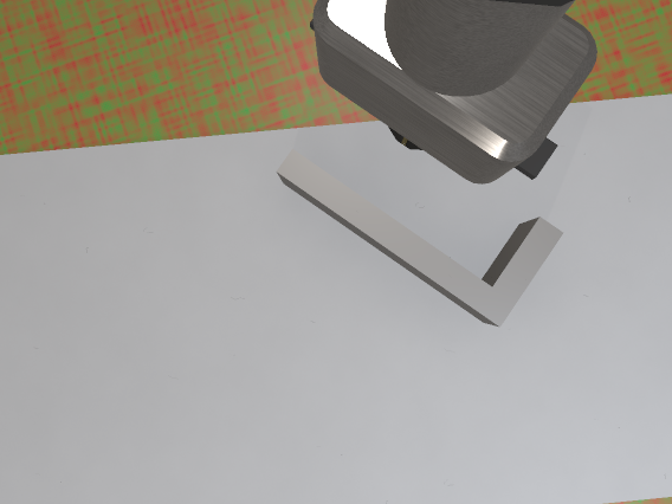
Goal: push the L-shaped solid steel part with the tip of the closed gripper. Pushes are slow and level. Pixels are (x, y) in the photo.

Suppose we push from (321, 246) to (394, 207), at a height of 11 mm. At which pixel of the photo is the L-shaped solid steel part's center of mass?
(422, 244)

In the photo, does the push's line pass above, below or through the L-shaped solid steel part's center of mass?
Above it

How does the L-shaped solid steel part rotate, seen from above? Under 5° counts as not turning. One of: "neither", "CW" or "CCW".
CW
